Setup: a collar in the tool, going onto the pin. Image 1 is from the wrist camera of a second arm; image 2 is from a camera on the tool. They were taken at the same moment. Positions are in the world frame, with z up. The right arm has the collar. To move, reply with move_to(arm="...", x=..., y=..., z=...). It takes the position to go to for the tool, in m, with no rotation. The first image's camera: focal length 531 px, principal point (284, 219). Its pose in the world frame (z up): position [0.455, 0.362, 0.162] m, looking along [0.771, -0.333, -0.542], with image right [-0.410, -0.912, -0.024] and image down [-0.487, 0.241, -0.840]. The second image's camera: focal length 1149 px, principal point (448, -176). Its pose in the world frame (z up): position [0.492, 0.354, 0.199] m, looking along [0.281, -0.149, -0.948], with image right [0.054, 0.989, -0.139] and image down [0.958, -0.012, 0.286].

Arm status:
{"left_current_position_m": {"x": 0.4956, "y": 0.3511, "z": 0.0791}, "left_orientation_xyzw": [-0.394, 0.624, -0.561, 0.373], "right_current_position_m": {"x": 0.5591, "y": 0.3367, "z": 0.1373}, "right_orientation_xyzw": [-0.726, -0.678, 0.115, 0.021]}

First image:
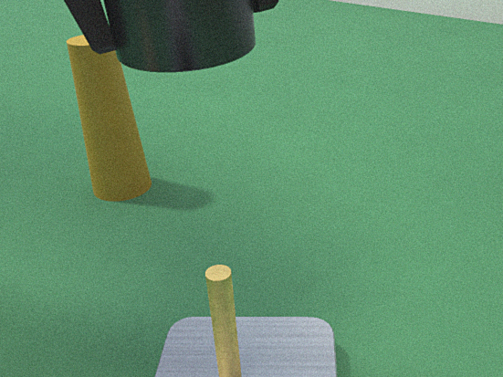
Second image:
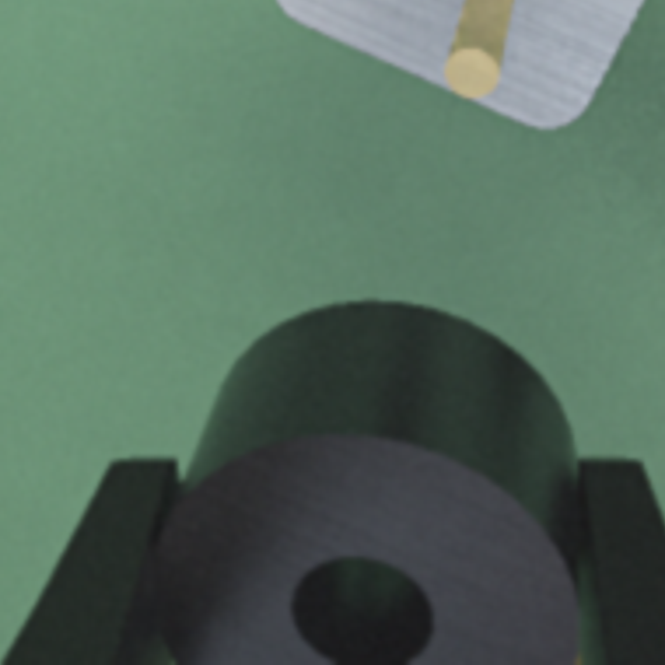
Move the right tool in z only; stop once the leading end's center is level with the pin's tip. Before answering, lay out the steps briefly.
Now at {"x": 0.5591, "y": 0.3367, "z": 0.1373}
Move by {"x": 0.0000, "y": 0.0000, "z": -0.0557}
x: 0.5591 + 0.0000 = 0.5591
y: 0.3367 + 0.0000 = 0.3367
z: 0.1373 - 0.0557 = 0.0816
=> move_to(arm="right", x=0.5591, y=0.3367, z=0.0816)
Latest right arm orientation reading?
[-0.726, -0.678, 0.115, 0.021]
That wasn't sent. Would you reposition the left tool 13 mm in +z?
move_to(arm="left", x=0.4956, y=0.3511, z=0.0921)
